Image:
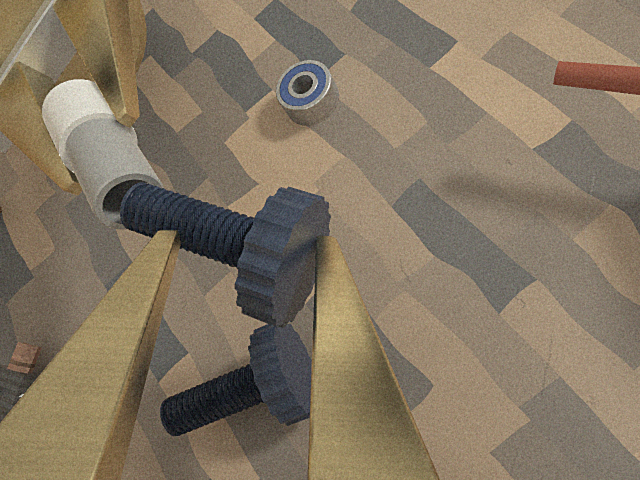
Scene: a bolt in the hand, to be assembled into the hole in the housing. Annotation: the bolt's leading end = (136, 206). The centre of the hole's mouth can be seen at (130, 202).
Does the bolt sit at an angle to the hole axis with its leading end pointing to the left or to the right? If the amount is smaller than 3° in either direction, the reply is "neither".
Left
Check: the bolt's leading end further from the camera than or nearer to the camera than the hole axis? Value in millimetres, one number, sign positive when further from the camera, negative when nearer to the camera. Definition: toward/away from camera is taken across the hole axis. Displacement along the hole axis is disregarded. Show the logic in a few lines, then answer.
Leading end at (136, 206), hole at (130, 202)
Gap along the axis ≈ 3.2 mm
Pushed straight in, it lands at (132, 198)
Its miss has a component of 3.1 px nearer to the camera
Scale that way ≈ 3.33 px/mm
Offset = 3.1 / 3.33 = 0.9 mm
Answer: -0.9
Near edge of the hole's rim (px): (119, 183)
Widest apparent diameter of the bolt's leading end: 49 px
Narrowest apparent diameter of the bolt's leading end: 31 px
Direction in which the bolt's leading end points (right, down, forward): [-0.91, -0.29, 0.28]
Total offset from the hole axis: 1.2 mm
